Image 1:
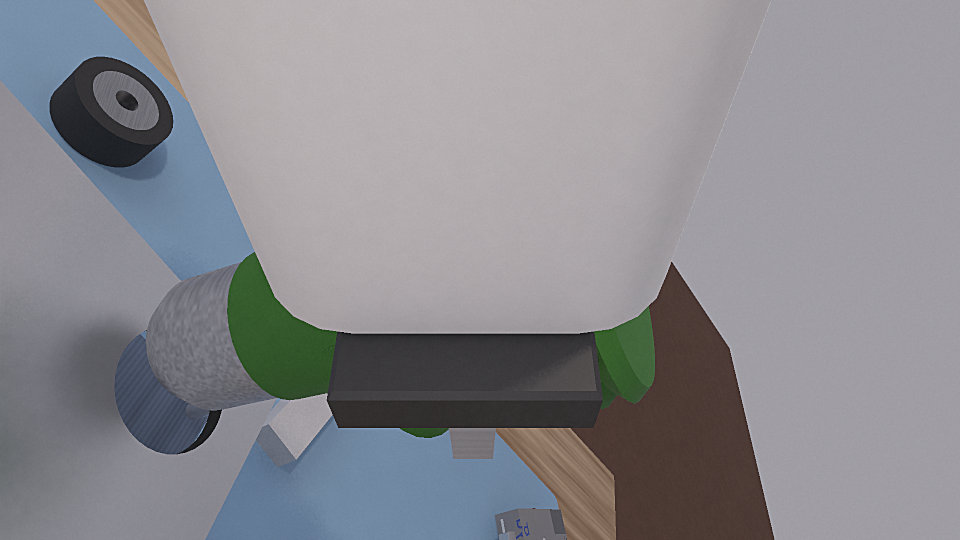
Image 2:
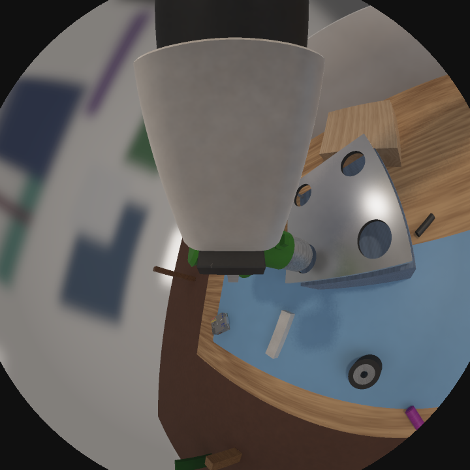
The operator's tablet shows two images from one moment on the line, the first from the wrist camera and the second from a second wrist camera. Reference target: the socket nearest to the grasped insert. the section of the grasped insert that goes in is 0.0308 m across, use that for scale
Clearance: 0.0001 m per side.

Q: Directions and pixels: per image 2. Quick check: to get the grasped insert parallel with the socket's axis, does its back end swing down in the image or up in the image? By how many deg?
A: up, 1 degree
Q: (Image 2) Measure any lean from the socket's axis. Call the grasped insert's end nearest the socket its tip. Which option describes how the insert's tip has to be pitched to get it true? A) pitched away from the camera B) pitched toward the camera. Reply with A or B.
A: A
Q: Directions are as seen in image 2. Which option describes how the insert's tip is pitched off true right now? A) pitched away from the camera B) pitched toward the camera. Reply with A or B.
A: B
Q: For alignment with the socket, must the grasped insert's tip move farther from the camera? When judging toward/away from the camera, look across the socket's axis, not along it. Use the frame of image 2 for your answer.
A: yes
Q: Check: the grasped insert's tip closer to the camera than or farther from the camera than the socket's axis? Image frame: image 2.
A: closer
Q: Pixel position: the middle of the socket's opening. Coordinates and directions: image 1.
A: (173, 388)
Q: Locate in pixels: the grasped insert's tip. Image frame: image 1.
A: (192, 347)
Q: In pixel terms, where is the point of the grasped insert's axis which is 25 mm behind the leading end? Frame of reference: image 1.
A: (278, 324)
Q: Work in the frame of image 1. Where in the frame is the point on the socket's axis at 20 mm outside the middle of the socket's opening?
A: (235, 371)
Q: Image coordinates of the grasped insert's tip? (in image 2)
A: (302, 256)
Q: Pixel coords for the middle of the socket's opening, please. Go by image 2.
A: (304, 258)
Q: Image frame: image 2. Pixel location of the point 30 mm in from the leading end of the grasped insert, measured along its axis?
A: (278, 249)
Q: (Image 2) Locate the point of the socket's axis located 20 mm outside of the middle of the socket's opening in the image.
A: (291, 254)
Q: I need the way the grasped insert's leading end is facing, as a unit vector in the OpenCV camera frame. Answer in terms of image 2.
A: [0.91, 0.27, 0.32]
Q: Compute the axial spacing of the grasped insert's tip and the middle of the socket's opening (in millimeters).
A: 12.1 mm
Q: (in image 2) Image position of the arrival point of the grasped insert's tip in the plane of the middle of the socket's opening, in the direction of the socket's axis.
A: (310, 259)
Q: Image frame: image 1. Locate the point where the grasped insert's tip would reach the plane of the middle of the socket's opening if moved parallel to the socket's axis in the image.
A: (155, 358)
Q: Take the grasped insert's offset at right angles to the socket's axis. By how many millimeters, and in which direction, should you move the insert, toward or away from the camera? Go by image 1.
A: 2.8 mm away from the camera
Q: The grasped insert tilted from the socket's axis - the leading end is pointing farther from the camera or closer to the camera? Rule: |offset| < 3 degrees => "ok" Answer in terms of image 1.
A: ok
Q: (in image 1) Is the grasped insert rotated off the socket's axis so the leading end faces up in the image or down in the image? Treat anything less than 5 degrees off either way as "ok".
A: ok
